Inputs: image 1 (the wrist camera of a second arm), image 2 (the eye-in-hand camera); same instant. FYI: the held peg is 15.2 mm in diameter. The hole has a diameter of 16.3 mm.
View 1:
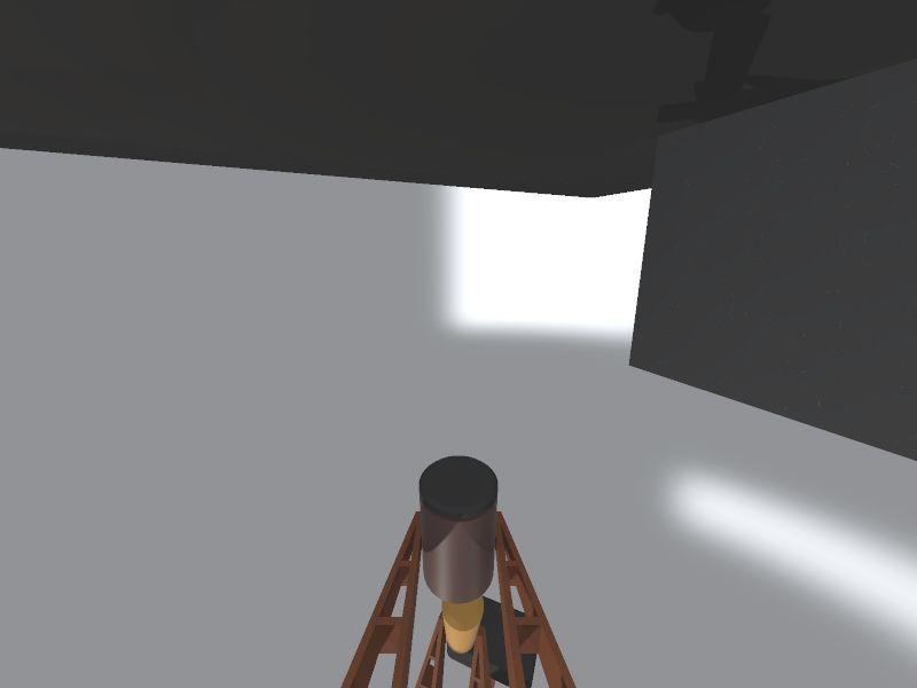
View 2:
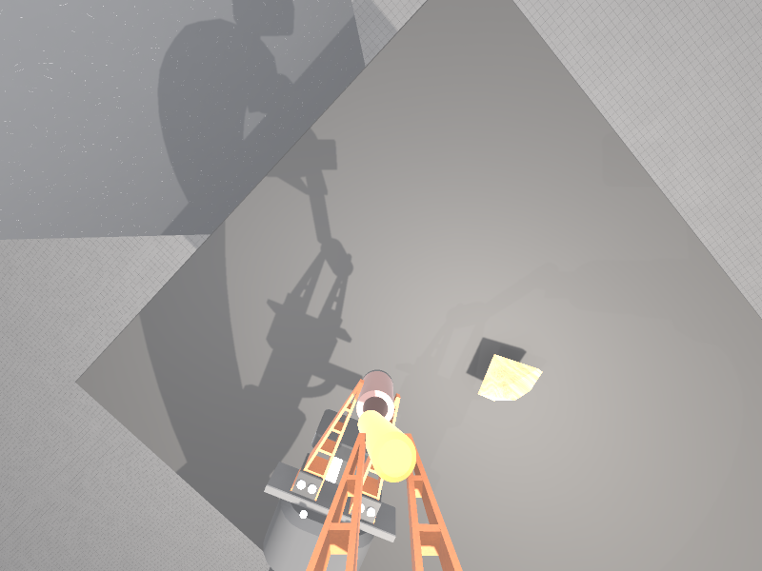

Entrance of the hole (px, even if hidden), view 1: [458, 567]
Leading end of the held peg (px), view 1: [462, 603]
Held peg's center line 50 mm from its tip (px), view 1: [461, 625]
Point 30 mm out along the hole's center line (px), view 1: [458, 623]
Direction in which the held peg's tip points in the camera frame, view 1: [0.00, -0.71, -0.71]
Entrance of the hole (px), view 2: [375, 408]
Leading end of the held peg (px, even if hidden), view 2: [370, 423]
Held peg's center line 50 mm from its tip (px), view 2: [382, 439]
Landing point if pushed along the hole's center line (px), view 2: [371, 410]
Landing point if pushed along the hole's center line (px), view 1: [463, 573]
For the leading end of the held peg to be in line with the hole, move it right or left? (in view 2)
Right
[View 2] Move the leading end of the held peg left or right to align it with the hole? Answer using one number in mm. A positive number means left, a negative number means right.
-2
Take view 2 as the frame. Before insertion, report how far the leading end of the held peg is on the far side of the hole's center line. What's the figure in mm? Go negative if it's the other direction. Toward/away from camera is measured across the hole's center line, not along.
2
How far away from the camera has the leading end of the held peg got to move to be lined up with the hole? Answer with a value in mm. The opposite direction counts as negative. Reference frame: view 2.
-2
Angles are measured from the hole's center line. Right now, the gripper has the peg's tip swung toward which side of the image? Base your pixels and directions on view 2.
Left
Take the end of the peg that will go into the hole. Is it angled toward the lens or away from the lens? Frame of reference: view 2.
Away from the lens
